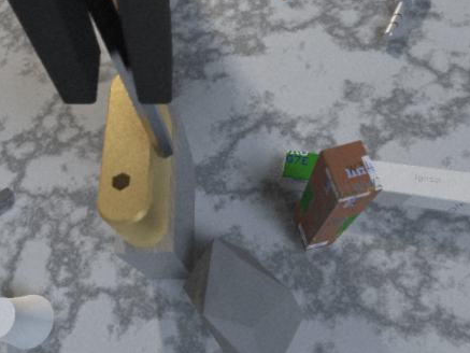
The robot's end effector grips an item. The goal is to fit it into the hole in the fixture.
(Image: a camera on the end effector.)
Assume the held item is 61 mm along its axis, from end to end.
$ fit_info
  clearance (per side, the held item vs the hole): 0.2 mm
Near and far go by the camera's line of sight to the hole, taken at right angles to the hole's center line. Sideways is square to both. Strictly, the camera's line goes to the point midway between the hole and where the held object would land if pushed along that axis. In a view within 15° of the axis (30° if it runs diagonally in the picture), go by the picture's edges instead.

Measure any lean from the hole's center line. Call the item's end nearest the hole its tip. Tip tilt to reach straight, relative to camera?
5° away from the camera.

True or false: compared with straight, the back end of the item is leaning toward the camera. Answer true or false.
false

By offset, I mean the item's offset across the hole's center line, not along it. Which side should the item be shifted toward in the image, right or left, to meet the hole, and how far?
Left, 19.8 mm

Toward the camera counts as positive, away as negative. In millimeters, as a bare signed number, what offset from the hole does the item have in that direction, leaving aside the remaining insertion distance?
-1.2

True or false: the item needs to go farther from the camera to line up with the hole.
False
